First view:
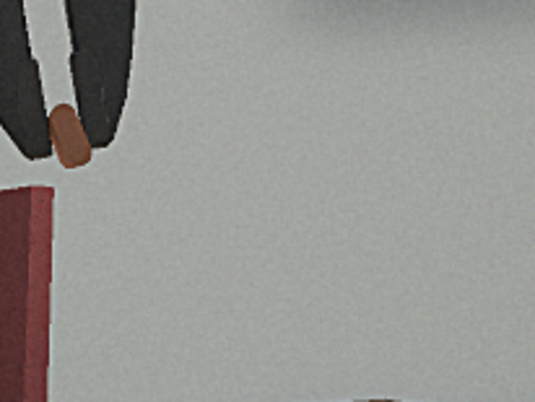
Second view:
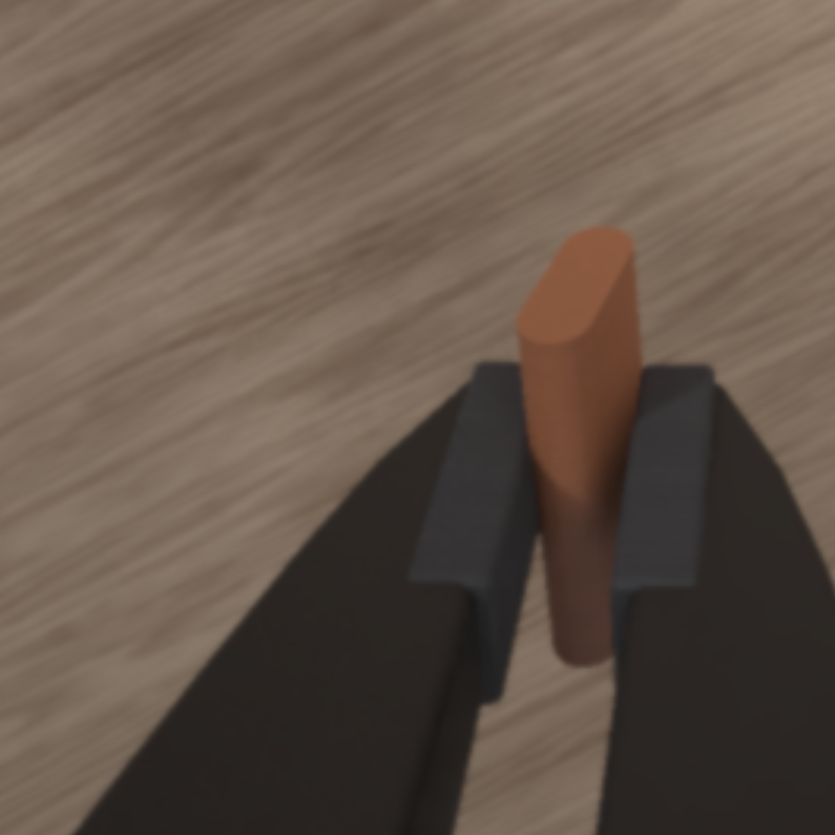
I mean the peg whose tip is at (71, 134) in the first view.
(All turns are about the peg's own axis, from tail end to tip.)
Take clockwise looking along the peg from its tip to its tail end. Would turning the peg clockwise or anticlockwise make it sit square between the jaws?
Clockwise
